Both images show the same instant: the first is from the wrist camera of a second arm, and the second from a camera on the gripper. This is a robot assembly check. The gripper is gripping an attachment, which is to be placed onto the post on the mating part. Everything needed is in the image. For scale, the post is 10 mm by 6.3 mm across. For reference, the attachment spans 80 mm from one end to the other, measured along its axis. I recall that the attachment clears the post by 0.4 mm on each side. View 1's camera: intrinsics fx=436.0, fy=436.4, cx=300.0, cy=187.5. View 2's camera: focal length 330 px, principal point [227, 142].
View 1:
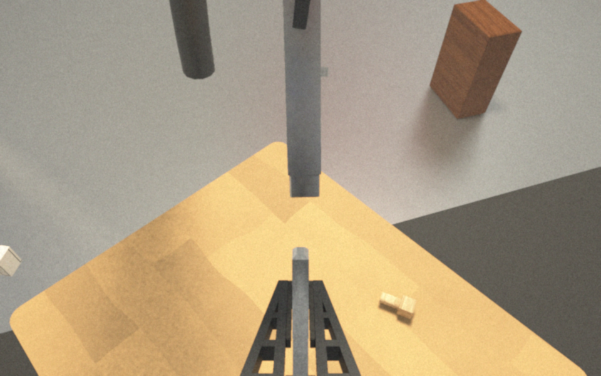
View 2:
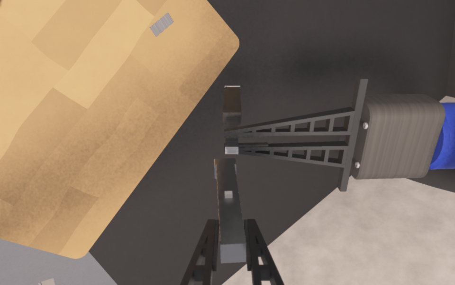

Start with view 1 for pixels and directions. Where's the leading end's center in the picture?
[304, 190]

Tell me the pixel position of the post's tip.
[300, 250]

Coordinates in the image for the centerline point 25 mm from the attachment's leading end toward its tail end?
[303, 125]

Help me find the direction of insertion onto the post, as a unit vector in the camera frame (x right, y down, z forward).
[0.00, 0.96, 0.27]

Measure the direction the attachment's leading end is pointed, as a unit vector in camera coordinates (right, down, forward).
[0.02, 0.94, 0.35]

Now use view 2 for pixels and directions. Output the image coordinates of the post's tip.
[231, 151]

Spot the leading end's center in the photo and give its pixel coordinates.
[224, 165]

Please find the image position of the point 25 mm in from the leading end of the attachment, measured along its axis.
[226, 186]

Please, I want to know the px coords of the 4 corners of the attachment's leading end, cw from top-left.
[213, 158], [235, 157], [235, 171], [214, 172]

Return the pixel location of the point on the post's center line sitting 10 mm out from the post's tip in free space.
[231, 158]

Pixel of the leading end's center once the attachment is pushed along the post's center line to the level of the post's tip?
[225, 149]

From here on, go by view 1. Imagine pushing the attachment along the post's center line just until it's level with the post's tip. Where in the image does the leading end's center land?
[304, 245]

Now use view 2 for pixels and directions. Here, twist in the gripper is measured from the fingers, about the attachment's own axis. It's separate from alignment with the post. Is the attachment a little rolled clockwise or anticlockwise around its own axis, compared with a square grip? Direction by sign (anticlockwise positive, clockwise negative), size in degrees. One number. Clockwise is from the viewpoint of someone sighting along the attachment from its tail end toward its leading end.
0

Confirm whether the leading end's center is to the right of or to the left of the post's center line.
left

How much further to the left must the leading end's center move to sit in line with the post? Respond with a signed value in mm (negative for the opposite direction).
-5

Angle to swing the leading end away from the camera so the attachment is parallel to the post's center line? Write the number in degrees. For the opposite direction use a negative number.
1

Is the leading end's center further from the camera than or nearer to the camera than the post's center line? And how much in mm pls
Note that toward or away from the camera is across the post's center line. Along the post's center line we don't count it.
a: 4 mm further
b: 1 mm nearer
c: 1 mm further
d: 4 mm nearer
b

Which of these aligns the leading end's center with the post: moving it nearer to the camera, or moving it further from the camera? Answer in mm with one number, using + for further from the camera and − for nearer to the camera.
1

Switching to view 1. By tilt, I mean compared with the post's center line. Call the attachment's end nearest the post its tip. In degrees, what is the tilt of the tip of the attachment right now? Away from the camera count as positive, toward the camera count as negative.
+4°

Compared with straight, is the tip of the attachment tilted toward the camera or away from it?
The tip is tilted 4° away from the camera.
